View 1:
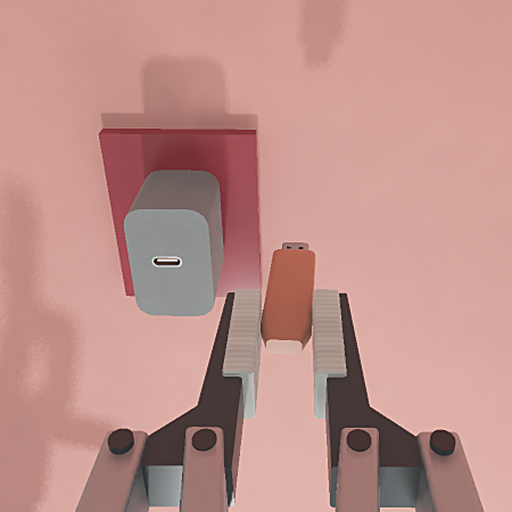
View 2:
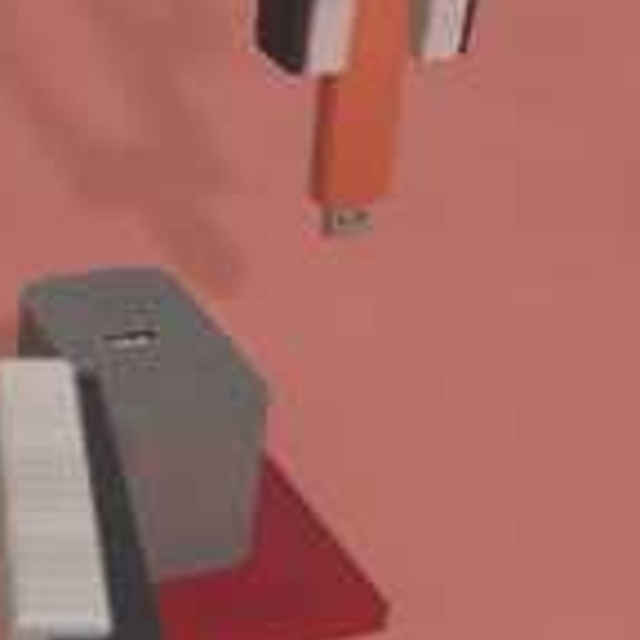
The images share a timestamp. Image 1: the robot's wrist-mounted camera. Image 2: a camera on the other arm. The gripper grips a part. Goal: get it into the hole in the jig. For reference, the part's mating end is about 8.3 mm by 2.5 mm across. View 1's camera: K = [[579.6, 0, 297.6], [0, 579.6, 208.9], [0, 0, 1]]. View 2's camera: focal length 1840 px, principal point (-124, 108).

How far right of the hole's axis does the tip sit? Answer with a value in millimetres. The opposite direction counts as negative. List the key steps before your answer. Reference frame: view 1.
Tip at (295, 245), hole at (167, 261)
Gap along the axis ≈ 6.4 mm
Pushed straight in, it lands at (295, 234)
Its miss has a component of 121.3 px right
Scale that way ≈ 3.12 px/mm
Offset = 121.3 / 3.12 = 38.9 mm
Answer: 38.9
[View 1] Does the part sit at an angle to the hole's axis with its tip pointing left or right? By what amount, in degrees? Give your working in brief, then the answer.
Tip at (295, 245)
30 mm back along its center line: (288, 306)
If it were straight, that would be at (294, 306)
The difference has a component of 6.0 px left
At about 3.77 px/mm, that's 6.0 / 3.77 = 1.6 mm
Its tail end leans asin(1.6 / 30) = 3° that way, so its tip points right
Answer: Right, 3°
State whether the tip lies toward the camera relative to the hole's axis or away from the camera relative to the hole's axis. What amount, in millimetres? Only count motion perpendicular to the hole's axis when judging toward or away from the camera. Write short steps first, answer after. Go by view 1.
View 1: tip at (295, 245), hole at (167, 261)
View 2: tip at (344, 232), hole at (130, 337)
Let g be the gap along the axis, d the offset away from view 1's camera, and s the offset to the right in view 1
s ≈ 38.9 mm
In view 1 it looks -16.9 mm out along the axis: 0.59 g + 0.8 d - 0.14 s = -16.9
In view 2 it looks 20.9 mm out along the axis: 0.84 g - 0.52 d + 0.14 s = 20.9
Solving: g = 6.5 mm, d = -19.1 mm
Answer: Toward, 19.1 mm
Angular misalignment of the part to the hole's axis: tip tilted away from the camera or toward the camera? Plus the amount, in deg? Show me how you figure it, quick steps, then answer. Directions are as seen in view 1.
Tip at (295, 245)
30 mm back along its center line: (288, 306)
If it were straight, that would be at (294, 306)
The difference has a component of 1.1 px away from the camera
At about 3.05 px/mm, that's 1.1 / 3.05 = 0.4 mm
Its tail end leans asin(0.4 / 30) = 1° that way, so its tip points toward the camera
Answer: Toward, 1°
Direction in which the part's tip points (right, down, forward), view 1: [0.06, -0.48, 0.87]
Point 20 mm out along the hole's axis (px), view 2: (141, 224)
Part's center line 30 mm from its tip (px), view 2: (361, 67)
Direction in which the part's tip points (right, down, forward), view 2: [0.03, 0.89, 0.46]
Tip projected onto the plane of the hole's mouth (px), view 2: (339, 266)
